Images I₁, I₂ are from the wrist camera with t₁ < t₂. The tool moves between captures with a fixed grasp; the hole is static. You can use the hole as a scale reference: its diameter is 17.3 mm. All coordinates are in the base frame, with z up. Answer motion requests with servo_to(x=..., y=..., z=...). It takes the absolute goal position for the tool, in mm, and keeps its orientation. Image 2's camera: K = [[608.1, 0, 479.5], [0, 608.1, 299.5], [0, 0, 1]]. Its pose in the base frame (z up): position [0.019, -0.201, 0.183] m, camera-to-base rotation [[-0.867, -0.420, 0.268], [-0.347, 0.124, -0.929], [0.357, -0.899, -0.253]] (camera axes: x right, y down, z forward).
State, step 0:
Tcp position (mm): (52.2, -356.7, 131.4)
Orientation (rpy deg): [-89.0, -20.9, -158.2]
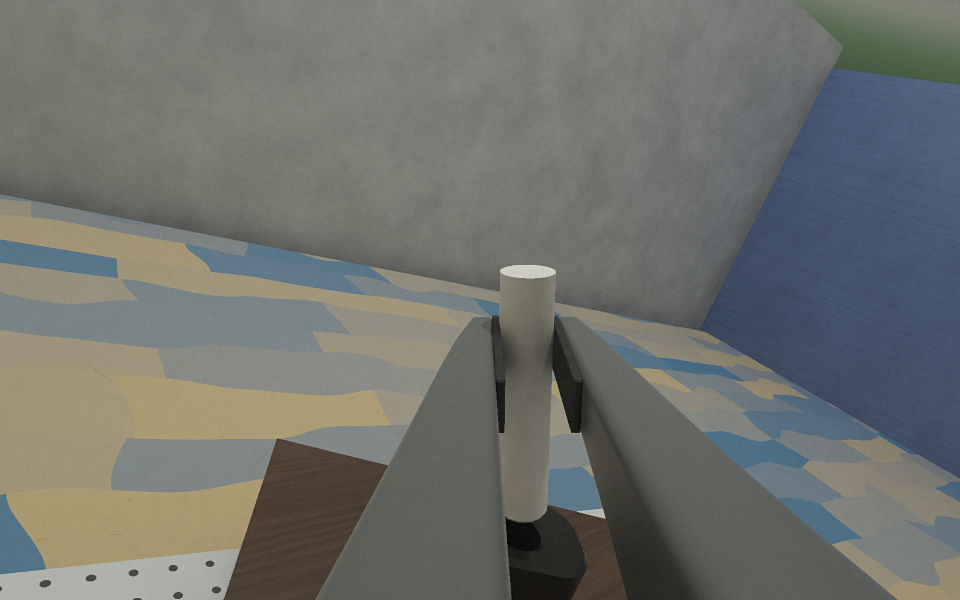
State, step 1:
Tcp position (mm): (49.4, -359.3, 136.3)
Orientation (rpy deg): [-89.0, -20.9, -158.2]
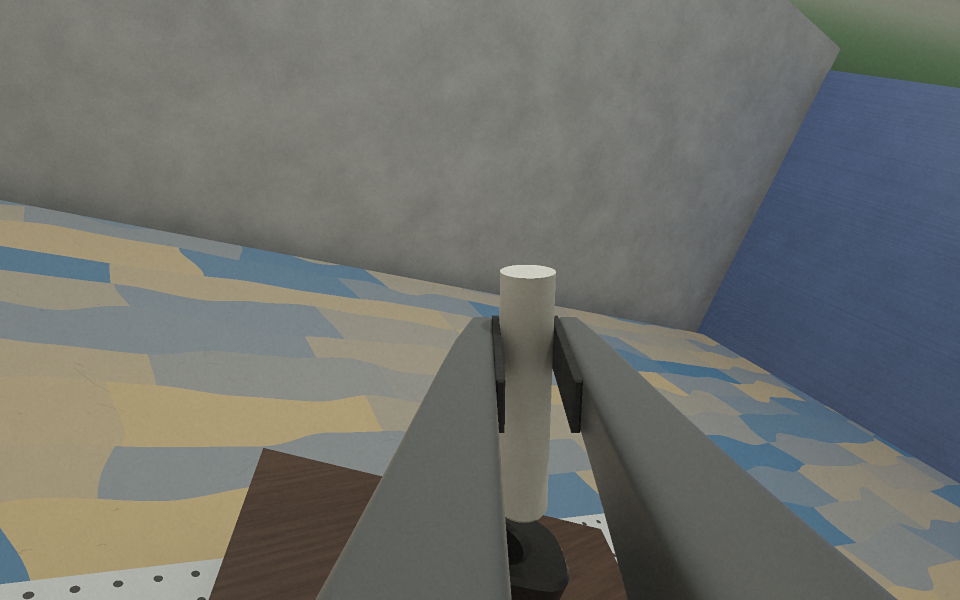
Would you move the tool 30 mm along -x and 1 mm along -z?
servo_to(x=19.4, y=-359.3, z=135.3)
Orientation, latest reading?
[-89.0, -20.9, -158.2]
